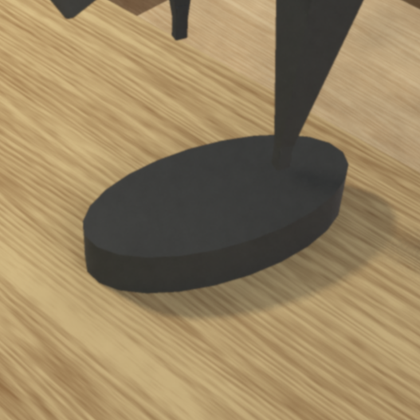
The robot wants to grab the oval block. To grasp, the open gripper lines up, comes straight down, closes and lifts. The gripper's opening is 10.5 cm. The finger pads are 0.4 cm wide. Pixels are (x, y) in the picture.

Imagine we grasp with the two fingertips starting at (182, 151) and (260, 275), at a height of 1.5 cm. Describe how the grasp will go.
It's held firmly, and lifts cleanly.
